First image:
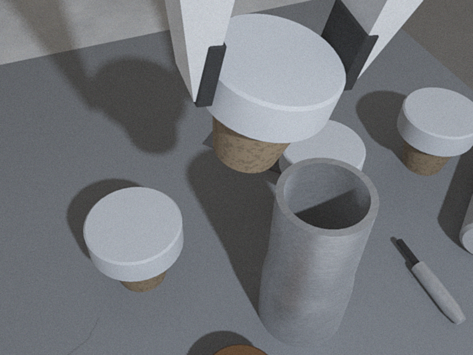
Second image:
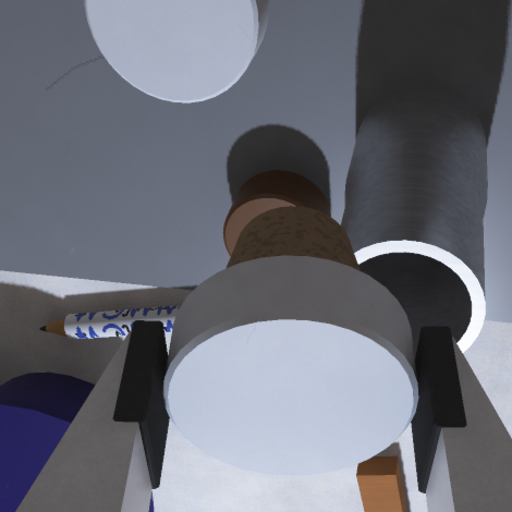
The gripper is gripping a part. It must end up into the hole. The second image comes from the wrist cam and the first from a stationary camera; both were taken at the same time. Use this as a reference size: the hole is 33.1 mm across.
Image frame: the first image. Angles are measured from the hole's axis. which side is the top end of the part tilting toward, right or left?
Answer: right

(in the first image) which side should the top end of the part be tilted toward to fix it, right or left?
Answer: left

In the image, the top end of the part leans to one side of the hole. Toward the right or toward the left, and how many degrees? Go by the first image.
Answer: Toward the right, 11°

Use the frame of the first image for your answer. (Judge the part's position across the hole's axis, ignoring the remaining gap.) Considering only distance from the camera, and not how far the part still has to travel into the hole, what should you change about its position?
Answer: Move it closer to the camera

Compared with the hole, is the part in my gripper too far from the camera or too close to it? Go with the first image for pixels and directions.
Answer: It's too far from the camera.

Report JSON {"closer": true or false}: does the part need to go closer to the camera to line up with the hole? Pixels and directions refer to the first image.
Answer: {"closer": true}

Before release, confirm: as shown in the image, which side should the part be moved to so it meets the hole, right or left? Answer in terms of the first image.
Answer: Right
